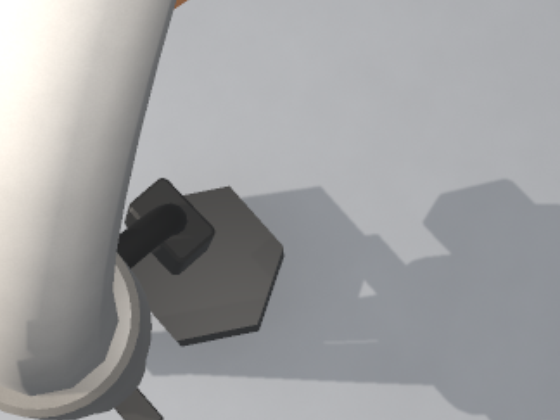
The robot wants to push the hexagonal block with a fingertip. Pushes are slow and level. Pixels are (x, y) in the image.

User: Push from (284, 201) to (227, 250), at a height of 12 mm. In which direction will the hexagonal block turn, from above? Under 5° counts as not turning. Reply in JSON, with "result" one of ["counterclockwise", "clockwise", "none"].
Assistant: {"result": "none"}
